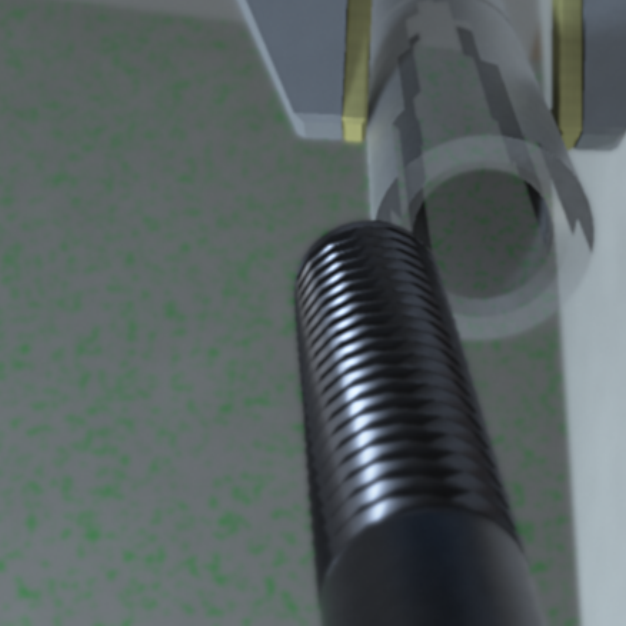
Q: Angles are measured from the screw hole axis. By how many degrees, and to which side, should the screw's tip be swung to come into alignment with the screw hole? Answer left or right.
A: 4 degrees, right
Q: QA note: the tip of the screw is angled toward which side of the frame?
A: Left
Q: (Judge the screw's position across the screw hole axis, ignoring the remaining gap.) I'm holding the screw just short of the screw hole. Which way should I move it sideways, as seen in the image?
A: Right.
